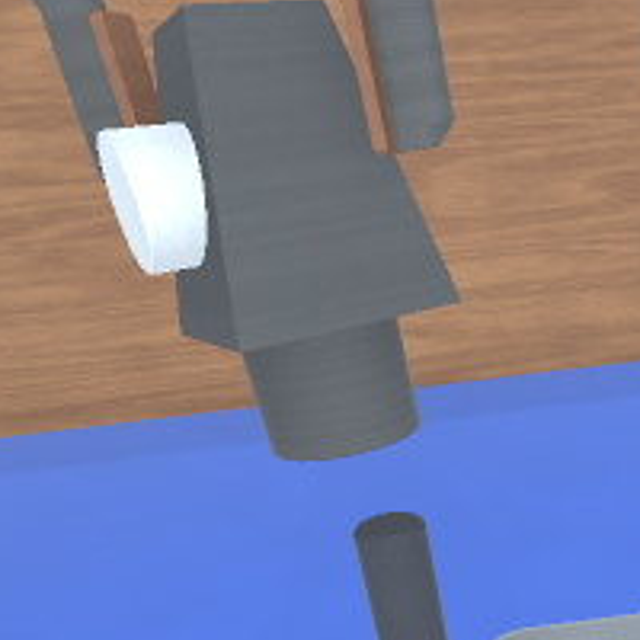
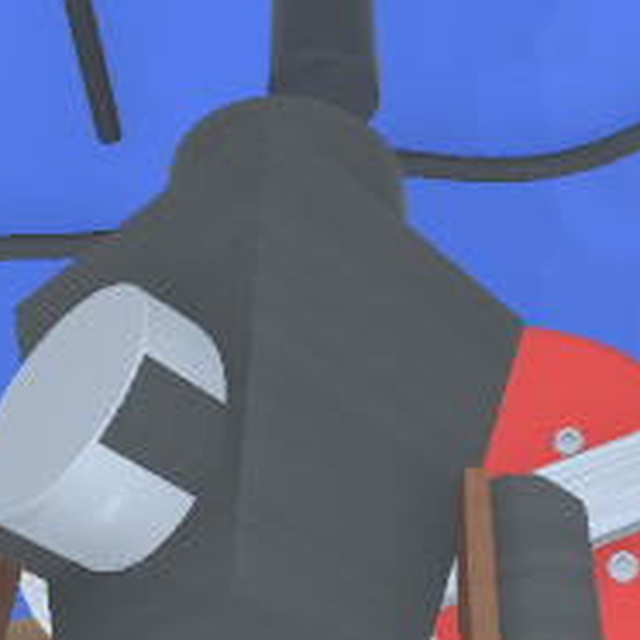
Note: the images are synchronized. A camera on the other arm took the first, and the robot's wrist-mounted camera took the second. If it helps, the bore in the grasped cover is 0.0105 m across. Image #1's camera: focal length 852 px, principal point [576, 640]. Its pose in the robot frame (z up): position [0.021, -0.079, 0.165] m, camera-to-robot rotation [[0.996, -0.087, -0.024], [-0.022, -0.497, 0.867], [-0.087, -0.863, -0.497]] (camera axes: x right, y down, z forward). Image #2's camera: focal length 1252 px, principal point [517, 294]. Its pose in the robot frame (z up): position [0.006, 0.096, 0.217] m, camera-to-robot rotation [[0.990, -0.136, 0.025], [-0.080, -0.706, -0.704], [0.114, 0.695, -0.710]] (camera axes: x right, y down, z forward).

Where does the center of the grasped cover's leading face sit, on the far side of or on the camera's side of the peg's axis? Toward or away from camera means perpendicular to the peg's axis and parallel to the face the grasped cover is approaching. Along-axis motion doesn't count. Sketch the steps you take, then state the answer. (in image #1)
Image #1: leading end at [347, 437], peg at [388, 523]
Image #2: leading end at [288, 189], peg at [323, 99]
Let g be the gap along the axis, d the offset away from image #1's camera, and s the offset to the right in image #1
s ≈ -2.8 mm
In image #1 it looks 11.8 mm out along the axis: 0.94 g + 0.35 d = 11.8
In image #2 it looks 7.4 mm out along the axis: 0.58 g - 0.74 d - 0.34 s = 7.4
Solving: g = 12.2 mm, d = 0.9 mm
So: Far side

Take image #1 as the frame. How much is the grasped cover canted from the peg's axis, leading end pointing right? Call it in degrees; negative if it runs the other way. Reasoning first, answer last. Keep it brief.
Leading end at [347, 437]
30 mm back along its center line: [278, 177]
If it were straight, that would be at [289, 175]
The difference has a component of 10.9 px left
At about 9.14 px/mm, that's 10.9 / 9.14 = 1.2 mm
Its rear end leans asin(1.2 / 30) = 2° that way, so its leading end points right
So: 2

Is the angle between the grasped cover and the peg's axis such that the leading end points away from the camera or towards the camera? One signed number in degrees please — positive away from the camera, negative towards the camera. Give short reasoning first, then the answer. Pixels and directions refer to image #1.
If it were straight, the grasped cover would be seen about 75° from end-on
It's seen about 76° from end-on
Its rear end leans 76 - 75 = 1° away from the camera, so its leading end points towards the camera
So: -1

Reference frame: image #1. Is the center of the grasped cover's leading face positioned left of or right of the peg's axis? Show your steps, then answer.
Leading end at [347, 437], peg at [388, 523]
Gap along the axis ≈ 12.3 mm
Pushed straight on, it lands at [367, 525]
Its miss has a component of 20.9 px left
Scale that way ≈ 7.44 px/mm
Offset = 20.9 / 7.44 = 2.8 mm
So: Left
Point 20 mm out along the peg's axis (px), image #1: [357, 375]
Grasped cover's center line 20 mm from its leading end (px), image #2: [271, 367]
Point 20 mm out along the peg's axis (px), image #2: [324, 248]
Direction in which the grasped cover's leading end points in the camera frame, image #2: [-0.07, -0.70, 0.71]
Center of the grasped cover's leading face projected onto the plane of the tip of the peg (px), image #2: [290, 102]
